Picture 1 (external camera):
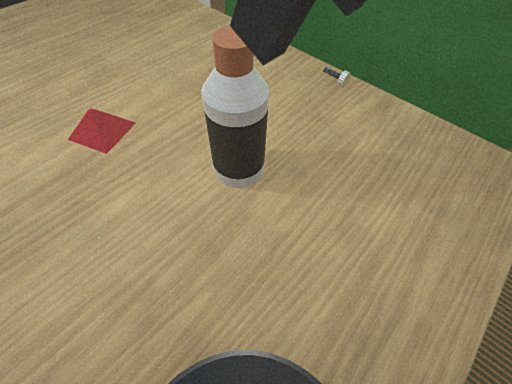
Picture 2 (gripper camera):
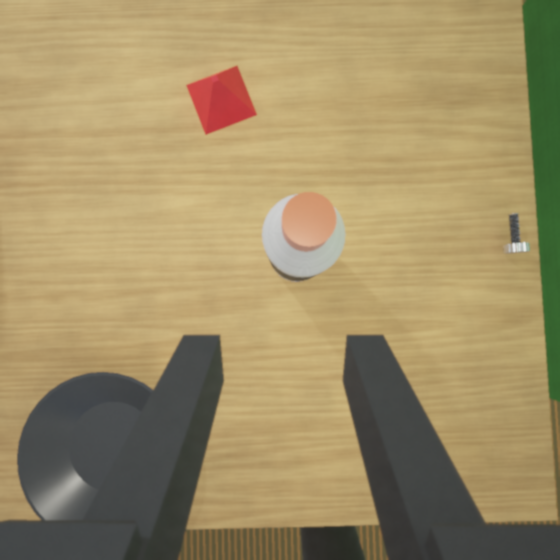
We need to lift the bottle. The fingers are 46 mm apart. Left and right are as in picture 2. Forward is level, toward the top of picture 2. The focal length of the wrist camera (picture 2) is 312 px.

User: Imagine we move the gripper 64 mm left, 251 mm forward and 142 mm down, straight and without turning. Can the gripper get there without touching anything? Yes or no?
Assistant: No
